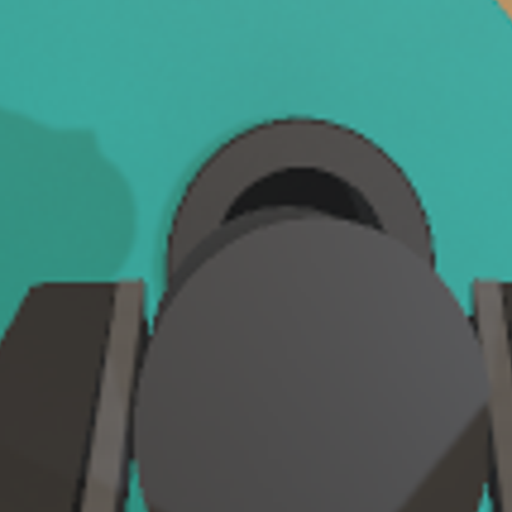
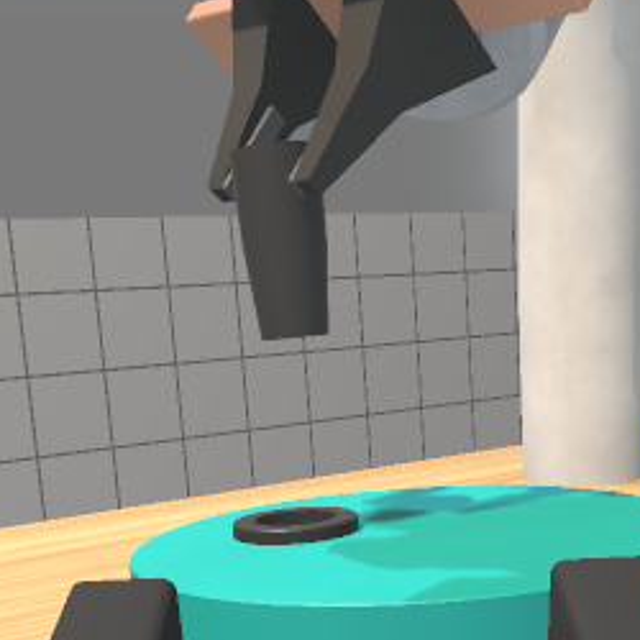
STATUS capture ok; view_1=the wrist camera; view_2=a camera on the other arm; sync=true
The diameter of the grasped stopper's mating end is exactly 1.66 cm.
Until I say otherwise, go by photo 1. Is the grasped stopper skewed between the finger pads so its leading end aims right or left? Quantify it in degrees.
Left, 6°

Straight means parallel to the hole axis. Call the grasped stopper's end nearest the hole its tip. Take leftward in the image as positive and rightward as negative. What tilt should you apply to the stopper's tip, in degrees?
-3°

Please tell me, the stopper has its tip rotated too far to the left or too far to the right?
Too far to the left.

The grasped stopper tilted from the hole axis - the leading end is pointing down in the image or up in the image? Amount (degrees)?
0°
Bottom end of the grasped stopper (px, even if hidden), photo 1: [264, 318]
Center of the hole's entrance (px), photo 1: [300, 265]
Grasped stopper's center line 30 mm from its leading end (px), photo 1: [304, 396]
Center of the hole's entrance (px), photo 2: [295, 517]
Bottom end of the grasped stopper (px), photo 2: [295, 337]
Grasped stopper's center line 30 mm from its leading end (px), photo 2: [277, 181]
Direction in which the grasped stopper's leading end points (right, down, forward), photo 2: [0.10, 0.98, 0.16]
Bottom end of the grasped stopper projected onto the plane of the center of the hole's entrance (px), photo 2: [309, 519]
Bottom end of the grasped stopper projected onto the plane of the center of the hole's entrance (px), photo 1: [257, 266]

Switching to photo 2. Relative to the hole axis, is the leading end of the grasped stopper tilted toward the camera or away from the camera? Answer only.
Toward
